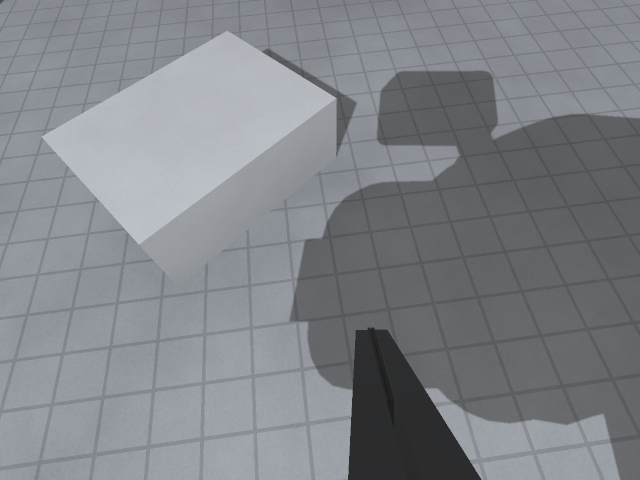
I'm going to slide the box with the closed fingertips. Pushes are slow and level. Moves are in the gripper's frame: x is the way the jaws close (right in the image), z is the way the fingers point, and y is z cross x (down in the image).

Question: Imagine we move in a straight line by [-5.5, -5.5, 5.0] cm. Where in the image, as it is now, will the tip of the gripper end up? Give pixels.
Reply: [214, 157]

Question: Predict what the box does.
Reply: It slides along with almost no turn.
